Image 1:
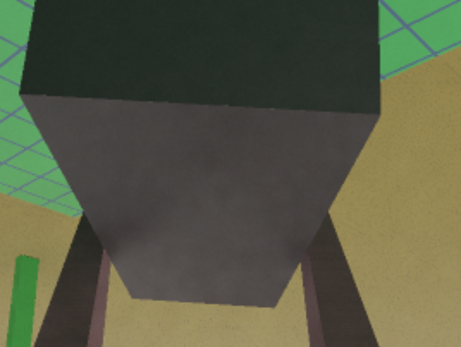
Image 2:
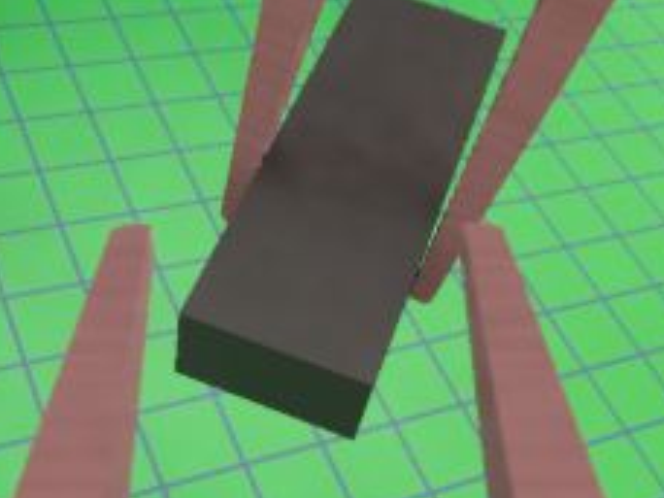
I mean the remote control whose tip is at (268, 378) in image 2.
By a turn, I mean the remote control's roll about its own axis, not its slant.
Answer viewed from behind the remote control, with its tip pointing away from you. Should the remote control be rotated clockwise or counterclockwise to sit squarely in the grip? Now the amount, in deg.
4 deg counterclockwise
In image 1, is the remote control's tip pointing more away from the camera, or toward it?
Away
